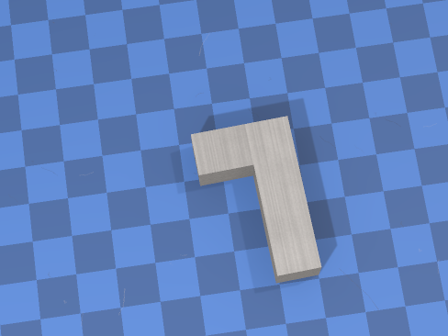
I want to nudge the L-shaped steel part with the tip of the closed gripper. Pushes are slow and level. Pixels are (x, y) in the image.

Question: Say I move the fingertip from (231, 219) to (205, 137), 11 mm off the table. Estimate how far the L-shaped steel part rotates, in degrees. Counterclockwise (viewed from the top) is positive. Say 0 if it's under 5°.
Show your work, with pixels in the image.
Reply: In the image, it goes mostly up.
The center of mass is at (266, 187).
The push's line passes left of the center of mass.
Pushing up, left of the center of mass, turns it clockwise.
Answer: -27
